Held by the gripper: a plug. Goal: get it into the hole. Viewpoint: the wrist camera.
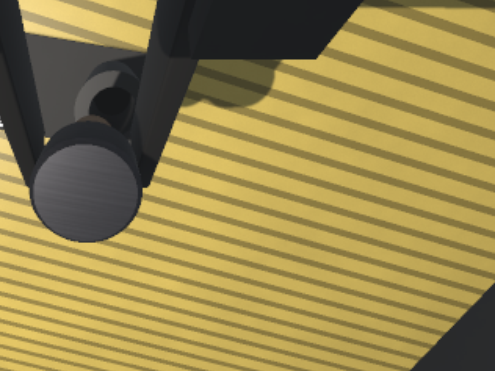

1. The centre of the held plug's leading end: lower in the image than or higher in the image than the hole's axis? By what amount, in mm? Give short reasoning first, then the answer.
Tip at [91, 137], hole at [112, 112]
Gap along the axis ≈ 21.4 mm
Pushed straight in, it lands at [94, 123]
Its miss has a component of 11.1 px down in the image
Scale that way ≈ 2.98 px/mm
Offset = 11.1 / 2.98 = 3.7 mm
So: 3.7 mm lower

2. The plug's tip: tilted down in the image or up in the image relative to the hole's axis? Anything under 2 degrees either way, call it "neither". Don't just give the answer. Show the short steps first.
Tip at [91, 137]
30 mm back along its center line: [88, 172]
If it were straight, that would be at [86, 168]
The difference has a component of 3.1 px down in the image
At about 4.31 px/mm, that's 3.1 / 4.31 = 0.7 mm
Its tail end leans asin(0.7 / 30) = 1° that way, so its tip points up in the image
So: neither

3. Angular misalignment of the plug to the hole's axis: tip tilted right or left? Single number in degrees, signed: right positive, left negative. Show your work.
Tip at [91, 137]
30 mm back along its center line: [88, 172]
If it were straight, that would be at [86, 168]
The difference has a component of 1.8 px right
At about 4.48 px/mm, that's 1.8 / 4.48 = 0.4 mm
Its tail end leans asin(0.4 / 30) = 1° that way, so its tip points left
So: -1

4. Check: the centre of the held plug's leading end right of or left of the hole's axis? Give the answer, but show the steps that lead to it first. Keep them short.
Tip at [91, 137], hole at [112, 112]
Gap along the axis ≈ 21.4 mm
Pushed straight in, it lands at [94, 123]
Its miss has a component of 18.1 px left
Scale that way ≈ 2.9 px/mm
Offset = 18.1 / 2.9 = 6.2 mm
So: left

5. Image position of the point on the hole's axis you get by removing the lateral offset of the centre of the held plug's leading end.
[113, 125]
